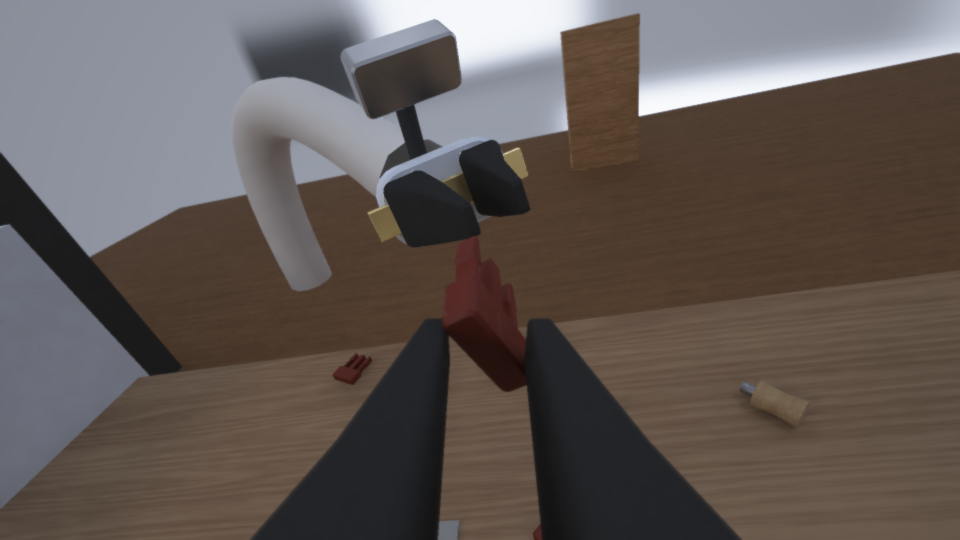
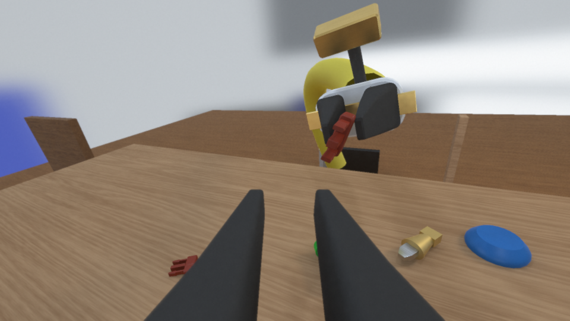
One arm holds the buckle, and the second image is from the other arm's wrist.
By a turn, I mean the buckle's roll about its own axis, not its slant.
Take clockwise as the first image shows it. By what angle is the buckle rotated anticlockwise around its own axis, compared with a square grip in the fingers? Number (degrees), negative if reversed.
31

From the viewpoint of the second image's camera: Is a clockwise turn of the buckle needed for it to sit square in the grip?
No

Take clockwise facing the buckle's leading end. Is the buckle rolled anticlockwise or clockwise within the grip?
Clockwise

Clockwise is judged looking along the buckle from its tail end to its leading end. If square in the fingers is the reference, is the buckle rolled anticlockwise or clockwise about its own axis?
Anticlockwise
